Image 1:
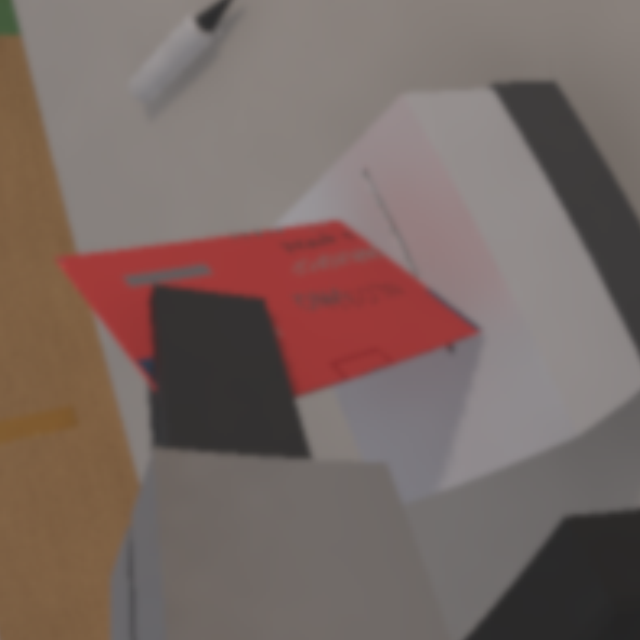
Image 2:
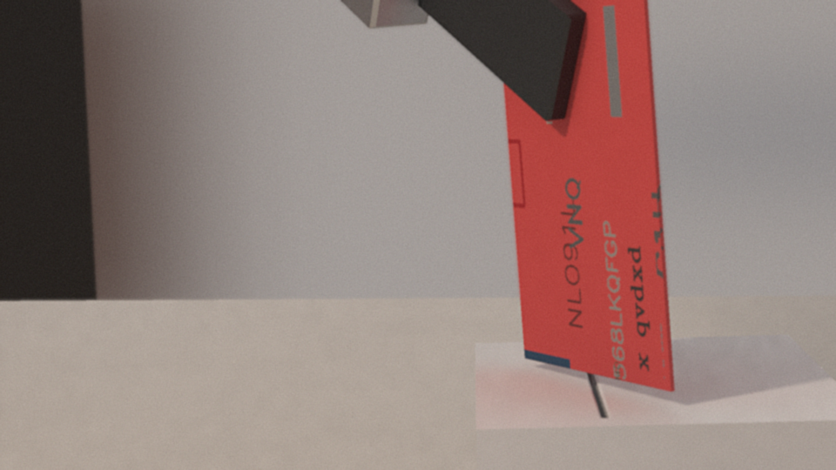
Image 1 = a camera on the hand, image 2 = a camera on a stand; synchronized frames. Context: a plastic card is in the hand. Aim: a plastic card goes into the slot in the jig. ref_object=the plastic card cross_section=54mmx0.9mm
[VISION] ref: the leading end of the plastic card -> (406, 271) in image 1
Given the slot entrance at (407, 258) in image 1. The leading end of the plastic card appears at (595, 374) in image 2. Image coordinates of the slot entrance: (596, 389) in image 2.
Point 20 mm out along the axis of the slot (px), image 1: (353, 272)
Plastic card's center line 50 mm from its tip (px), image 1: (258, 305)
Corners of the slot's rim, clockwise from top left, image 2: (585, 366), (591, 366), (609, 416), (601, 416)
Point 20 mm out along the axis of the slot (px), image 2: (594, 292)
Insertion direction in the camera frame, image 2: [0.03, 0.99, 0.11]
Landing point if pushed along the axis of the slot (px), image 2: (595, 386)
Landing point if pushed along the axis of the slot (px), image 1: (412, 270)

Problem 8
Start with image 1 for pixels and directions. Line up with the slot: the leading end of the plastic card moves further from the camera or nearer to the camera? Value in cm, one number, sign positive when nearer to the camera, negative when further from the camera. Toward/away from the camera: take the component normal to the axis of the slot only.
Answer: -0.09

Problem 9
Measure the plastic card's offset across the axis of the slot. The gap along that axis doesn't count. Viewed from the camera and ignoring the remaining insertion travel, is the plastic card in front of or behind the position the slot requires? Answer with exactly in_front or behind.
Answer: in_front

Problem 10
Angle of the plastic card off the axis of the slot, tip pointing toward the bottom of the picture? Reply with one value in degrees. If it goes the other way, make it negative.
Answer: +1.1

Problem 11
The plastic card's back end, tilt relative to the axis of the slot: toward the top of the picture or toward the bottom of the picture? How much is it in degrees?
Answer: Up, 1.1 degrees

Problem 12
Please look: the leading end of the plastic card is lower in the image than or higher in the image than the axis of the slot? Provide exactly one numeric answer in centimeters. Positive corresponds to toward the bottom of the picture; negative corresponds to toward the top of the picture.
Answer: +0.33

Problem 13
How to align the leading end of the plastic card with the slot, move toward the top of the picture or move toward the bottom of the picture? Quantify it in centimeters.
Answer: Up, 0.33 cm

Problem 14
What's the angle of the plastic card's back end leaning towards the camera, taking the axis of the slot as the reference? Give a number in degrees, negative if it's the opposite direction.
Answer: +2.7

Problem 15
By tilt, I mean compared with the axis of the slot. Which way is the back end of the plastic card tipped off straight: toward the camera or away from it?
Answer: The back end is tipped toward the camera.

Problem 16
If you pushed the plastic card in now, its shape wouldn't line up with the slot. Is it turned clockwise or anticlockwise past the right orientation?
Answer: It's turned anticlockwise past it.

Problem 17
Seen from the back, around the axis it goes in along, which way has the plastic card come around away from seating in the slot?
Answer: Counterclockwise
